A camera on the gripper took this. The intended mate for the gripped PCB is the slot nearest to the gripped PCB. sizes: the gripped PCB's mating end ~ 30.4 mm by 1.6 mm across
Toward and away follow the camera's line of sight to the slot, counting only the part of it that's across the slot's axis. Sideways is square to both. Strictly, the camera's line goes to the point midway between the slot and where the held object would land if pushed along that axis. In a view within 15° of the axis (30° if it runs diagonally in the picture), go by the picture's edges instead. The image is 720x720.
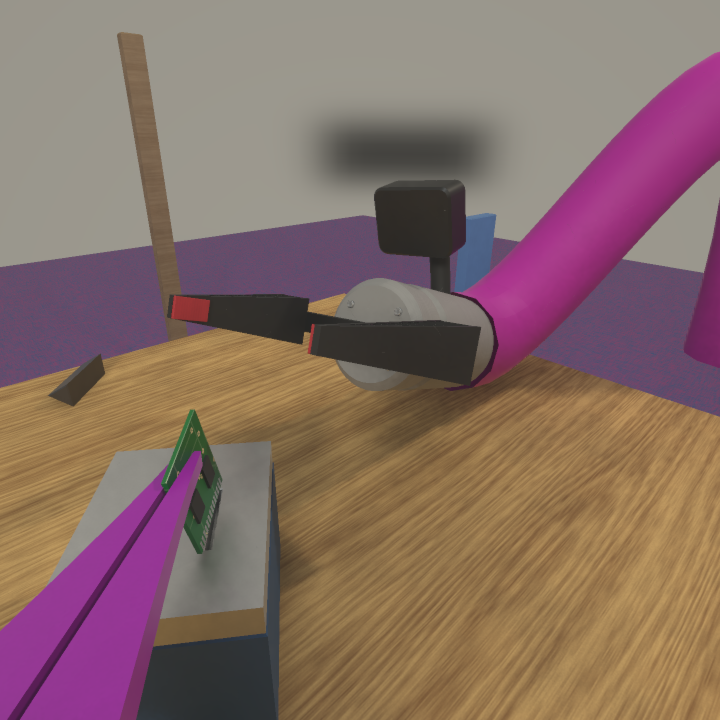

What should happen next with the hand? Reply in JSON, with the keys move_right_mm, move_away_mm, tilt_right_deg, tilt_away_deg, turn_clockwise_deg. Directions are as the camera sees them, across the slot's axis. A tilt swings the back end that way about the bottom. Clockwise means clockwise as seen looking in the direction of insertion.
{"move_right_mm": 0.9, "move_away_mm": 3.9, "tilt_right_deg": 9, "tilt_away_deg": 10, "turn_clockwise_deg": -8}
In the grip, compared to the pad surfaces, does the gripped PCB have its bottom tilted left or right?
Right
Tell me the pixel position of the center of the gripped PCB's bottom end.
[211, 514]
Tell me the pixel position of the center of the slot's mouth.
[213, 516]
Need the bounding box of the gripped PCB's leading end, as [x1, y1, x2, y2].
[197, 479, 222, 554]
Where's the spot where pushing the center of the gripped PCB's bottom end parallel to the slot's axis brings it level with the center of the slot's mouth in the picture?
[212, 524]
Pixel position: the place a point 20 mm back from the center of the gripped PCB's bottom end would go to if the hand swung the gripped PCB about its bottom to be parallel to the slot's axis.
[203, 468]
